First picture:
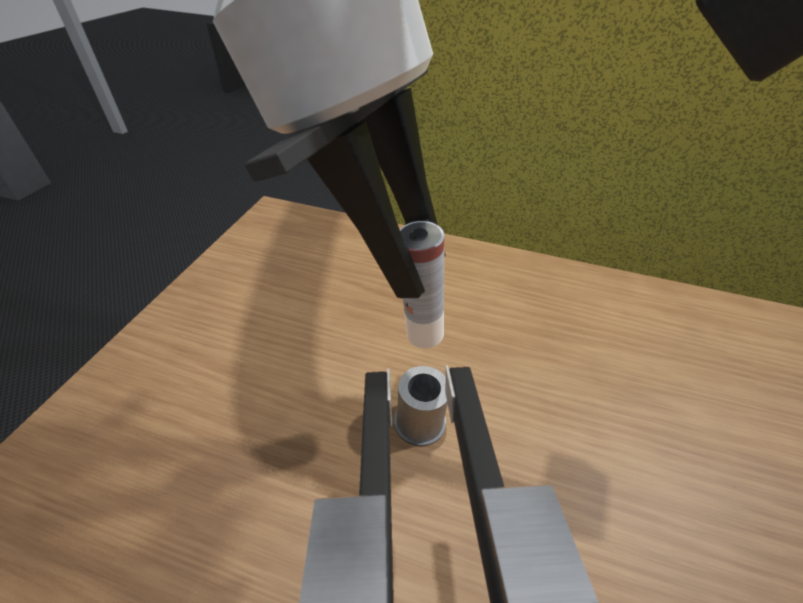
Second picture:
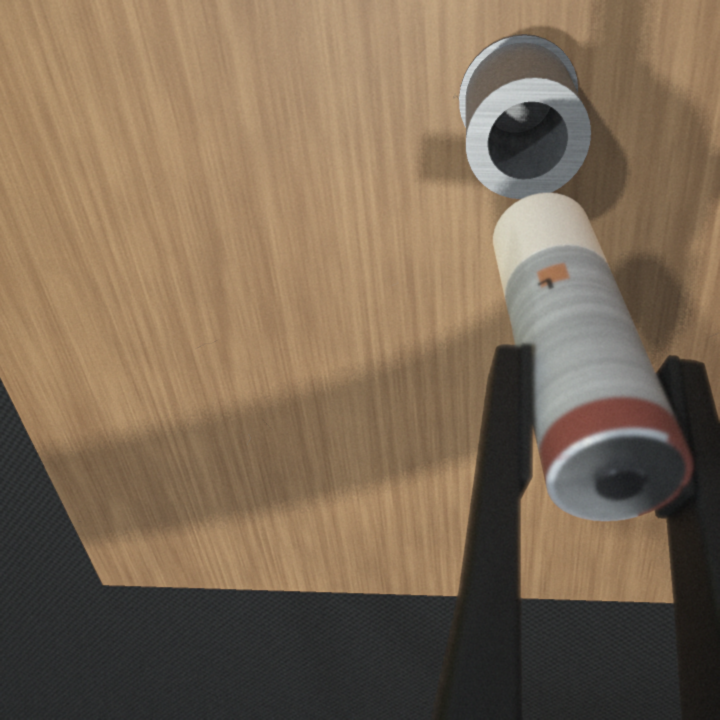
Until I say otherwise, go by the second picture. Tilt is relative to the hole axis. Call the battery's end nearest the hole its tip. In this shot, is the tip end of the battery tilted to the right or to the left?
It's tilted to the left.
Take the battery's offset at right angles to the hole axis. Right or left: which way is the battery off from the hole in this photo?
It's off to the left.
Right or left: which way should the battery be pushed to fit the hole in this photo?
It should be pushed to the right.
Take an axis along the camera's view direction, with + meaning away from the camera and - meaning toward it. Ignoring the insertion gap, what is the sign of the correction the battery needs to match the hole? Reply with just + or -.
-
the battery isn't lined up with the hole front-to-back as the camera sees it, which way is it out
back, away from the camera
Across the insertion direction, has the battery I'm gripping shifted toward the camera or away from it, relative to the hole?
It has shifted away from the camera.
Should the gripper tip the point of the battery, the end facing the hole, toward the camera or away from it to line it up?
Away from it
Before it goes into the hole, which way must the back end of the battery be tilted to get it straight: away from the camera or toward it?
The back end must be tilted 6.3° toward the camera.
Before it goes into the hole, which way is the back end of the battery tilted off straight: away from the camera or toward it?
The back end is tilted 6.3° away from the camera.
